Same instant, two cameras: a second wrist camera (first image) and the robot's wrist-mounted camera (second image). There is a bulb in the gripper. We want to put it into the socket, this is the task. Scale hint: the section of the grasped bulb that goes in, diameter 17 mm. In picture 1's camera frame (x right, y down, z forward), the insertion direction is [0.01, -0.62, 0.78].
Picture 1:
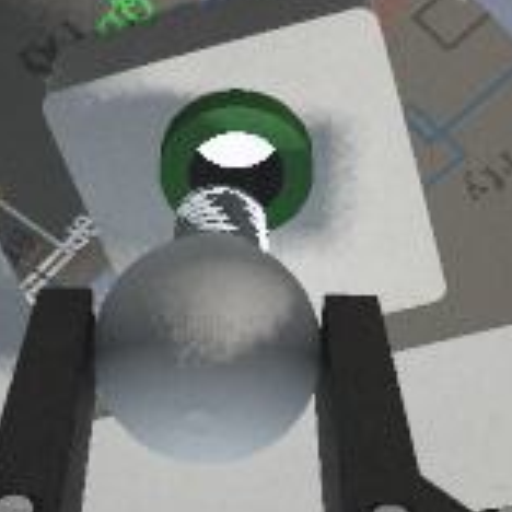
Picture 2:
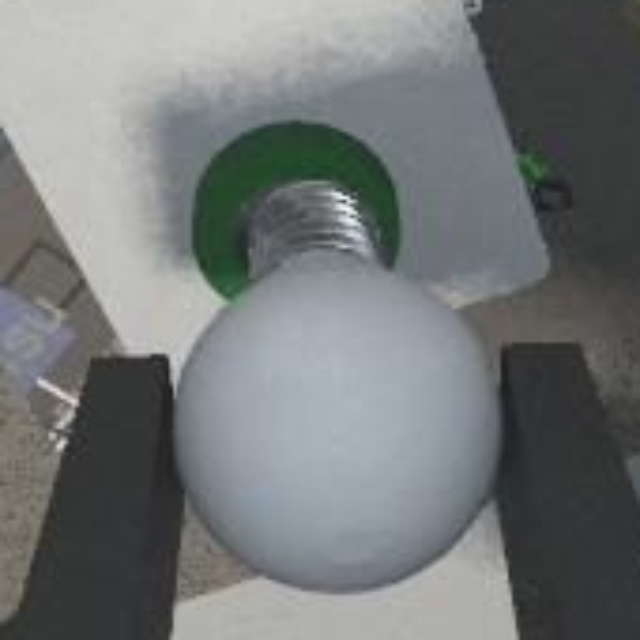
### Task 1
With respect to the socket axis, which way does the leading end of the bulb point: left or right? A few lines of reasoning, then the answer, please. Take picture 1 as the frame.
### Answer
Leading end at x=222, y=222
50 mm back along its center line: x=200, y=400
If it were straight, that would be at x=220, y=415
The difference has a component of 19.4 px left
At about 6.86 px/mm, that's 19.4 / 6.86 = 2.8 mm
Its rear end leans asin(2.8 / 50) = 3° that way, so its leading end points right
Answer: right

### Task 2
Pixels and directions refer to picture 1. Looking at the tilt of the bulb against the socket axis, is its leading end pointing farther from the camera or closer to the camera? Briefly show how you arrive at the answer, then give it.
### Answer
If it were straight, the bulb would be seen about 34° from end-on
It's seen about 31° from end-on
Its rear end leans 34 - 31 = 3° closer to the camera, so its leading end points farther from the camera
Answer: farther

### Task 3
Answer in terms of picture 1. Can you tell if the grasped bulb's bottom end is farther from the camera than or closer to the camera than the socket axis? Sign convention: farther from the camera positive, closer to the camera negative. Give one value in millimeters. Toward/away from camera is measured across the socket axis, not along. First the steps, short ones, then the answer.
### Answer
Picture 1: leading end at x=222, y=222, socket at x=236, y=174
Picture 2: leading end at x=312, y=233, socket at x=296, y=237
Let g be the gap along the axis, d the offset away from picture 1's camera, and s the offset to the right in picture 1
s ≈ -2.5 mm
In picture 1 it looks 8.5 mm out along the axis: 0.53 g + 0.85 d + 0.01 s = 8.5
In picture 2 it looks -0.5 mm out along the axis: 0.5 g - 0.86 d + 0.06 s = -0.5
Solving: g = 8.0 mm, d = 5.0 mm
Answer: +5.0

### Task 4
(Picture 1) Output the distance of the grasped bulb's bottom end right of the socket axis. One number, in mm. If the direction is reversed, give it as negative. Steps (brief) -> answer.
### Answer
Leading end at x=222, y=222, socket at x=236, y=174
Gap along the axis ≈ 8.1 mm
Pushed straight in, it lands at x=222, y=197
Its miss has a component of 13.6 px left
Scale that way ≈ 5.43 px/mm
Offset = 13.6 / 5.43 = 2.5 mm
Answer: -2.5
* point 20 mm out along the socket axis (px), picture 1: x=236, y=237
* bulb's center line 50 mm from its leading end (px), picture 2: x=347, y=508
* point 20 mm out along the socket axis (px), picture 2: x=295, y=318
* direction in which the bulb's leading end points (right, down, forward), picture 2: [-0.05, -0.67, 0.74]
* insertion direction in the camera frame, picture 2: [0.01, -0.63, 0.78]
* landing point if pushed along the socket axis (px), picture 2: x=312, y=203
